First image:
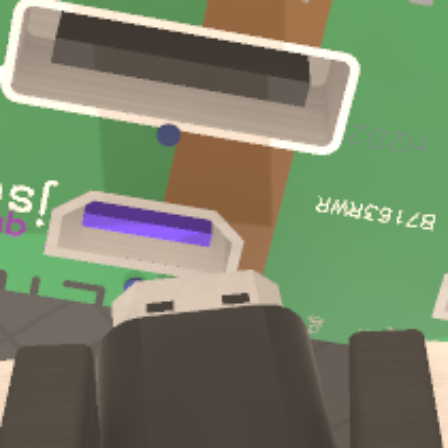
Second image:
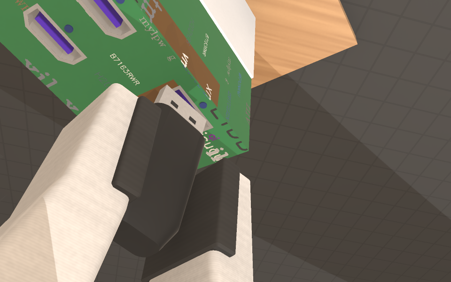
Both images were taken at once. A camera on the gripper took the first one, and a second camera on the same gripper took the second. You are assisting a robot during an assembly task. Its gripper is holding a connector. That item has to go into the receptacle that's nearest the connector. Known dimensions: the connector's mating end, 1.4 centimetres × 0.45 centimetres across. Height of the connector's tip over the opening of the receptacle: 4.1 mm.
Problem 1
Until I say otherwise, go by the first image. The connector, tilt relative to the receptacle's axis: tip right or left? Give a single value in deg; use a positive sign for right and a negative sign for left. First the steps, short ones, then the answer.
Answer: Tip at (195,296)
10 mm back along its center line: (205,369)
If it were straight, that would be at (191,375)
The difference has a component of 12.8 px right
At about 12.78 px/mm, that's 12.8 / 12.78 = 1.0 mm
Its rear end leans asin(1.0 / 10) = 6° that way, so its tip points left
Answer: -6
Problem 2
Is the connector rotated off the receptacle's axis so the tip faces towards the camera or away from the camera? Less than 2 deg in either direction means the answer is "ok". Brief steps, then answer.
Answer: Tip at (195,296)
10 mm back along its center line: (205,369)
If it were straight, that would be at (191,375)
The difference has a component of 5.7 px towards the camera
At about 10.39 px/mm, that's 5.7 / 10.39 = 0.5 mm
Its rear end leans asin(0.5 / 10) = 3° that way, so its tip points away from the camera
Answer: away
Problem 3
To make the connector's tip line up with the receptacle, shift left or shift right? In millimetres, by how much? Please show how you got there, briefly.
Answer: Tip at (195,296), receptacle at (146,235)
Gap along the axis ≈ 4.1 mm
Pushed straight in, it lands at (196,267)
Its miss has a component of 52.5 px right
Scale that way ≈ 11.59 px/mm
Offset = 52.5 / 11.59 = 4.5 mm
Answer: left, 4.5 mm
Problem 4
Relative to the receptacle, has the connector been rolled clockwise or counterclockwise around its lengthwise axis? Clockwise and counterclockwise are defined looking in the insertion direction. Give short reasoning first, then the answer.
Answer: Across its tip, its midline runs from (112,305) to (277,288)
Matched to the receptacle, that would run from (113,288) to (276,305)
So it's rolled about 14° counterclockwise
Answer: counterclockwise
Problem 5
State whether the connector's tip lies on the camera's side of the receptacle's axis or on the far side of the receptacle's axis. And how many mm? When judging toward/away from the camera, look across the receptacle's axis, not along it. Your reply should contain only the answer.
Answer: far side, 3.0 mm
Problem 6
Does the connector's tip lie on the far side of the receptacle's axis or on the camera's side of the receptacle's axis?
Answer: far side
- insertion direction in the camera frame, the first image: [-0.03, -0.36, 0.93]
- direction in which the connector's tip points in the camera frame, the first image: [-0.14, -0.31, 0.94]
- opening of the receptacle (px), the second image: (186,111)
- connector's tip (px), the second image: (181,106)
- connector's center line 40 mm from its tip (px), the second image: (132,231)
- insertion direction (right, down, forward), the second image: [0.06, -0.71, 0.71]
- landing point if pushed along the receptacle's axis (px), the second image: (183,96)
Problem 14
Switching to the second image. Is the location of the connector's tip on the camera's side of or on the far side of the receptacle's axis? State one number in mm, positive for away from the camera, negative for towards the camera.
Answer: -5.2
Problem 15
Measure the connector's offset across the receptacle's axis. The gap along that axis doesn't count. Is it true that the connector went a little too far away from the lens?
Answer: No
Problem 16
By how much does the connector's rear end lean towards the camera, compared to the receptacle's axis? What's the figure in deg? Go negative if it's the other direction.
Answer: 1
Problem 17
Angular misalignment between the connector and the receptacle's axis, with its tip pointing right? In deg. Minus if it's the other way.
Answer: 6
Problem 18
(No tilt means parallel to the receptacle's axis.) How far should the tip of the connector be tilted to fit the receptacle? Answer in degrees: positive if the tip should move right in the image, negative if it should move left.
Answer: -6°
